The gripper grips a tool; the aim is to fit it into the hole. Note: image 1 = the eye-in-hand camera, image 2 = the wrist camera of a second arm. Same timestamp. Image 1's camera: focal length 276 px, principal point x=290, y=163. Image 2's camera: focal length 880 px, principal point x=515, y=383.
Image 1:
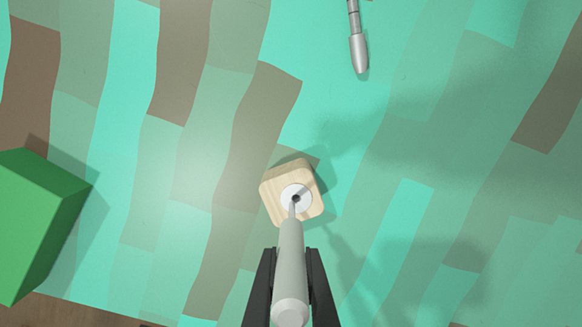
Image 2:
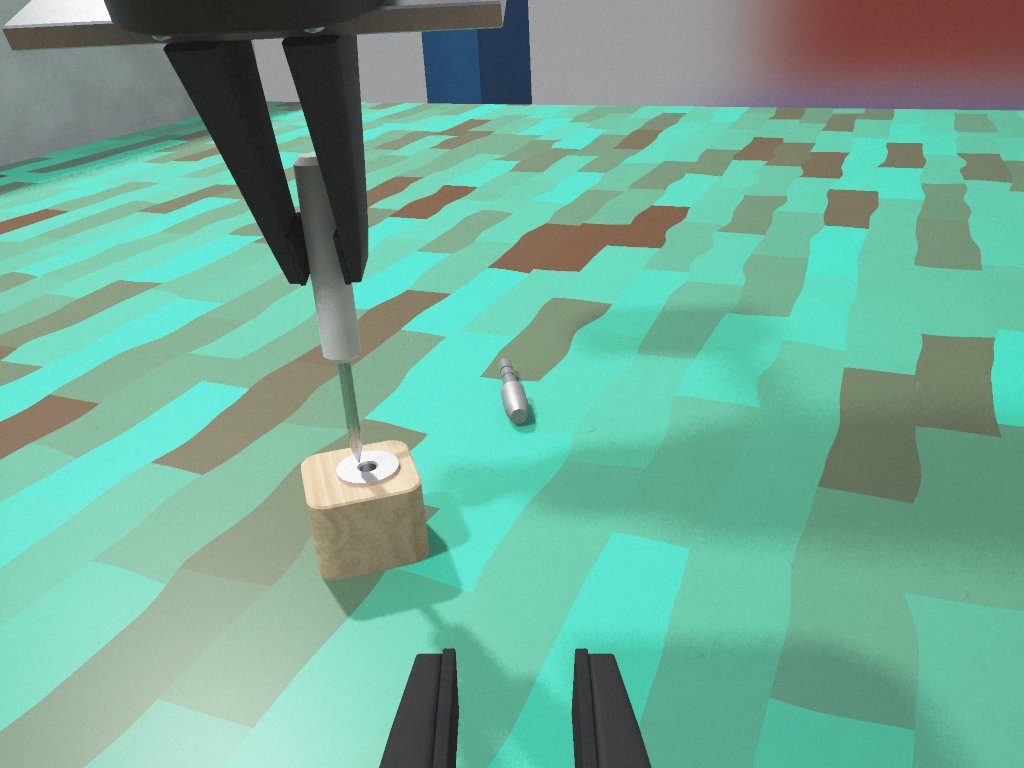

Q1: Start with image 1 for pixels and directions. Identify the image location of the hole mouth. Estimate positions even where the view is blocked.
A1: x=296, y=198

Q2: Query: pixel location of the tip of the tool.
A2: x=292, y=200

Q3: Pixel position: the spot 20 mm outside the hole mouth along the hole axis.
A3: x=296, y=211

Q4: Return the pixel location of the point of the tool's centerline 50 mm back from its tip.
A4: x=291, y=239

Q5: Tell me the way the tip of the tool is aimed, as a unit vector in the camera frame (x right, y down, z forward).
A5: [0.01, -0.22, 0.97]

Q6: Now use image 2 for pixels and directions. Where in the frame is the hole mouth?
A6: x=367, y=466

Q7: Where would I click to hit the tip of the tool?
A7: x=358, y=462

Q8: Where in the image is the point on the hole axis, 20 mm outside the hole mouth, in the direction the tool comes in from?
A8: x=359, y=411

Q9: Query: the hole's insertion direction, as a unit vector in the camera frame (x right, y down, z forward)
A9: [0.05, 0.90, 0.44]

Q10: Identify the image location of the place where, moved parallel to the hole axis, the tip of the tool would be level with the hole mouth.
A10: x=359, y=467

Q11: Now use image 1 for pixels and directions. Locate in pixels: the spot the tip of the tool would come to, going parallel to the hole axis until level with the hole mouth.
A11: x=292, y=199

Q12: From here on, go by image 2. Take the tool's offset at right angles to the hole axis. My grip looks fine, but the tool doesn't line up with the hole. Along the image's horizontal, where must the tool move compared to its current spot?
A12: To the right of it.

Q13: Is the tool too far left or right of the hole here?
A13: left

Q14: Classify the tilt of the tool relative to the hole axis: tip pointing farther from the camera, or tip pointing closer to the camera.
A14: Closer

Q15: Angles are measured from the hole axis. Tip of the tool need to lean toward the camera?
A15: No

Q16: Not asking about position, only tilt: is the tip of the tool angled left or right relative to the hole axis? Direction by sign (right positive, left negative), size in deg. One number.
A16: 0.0
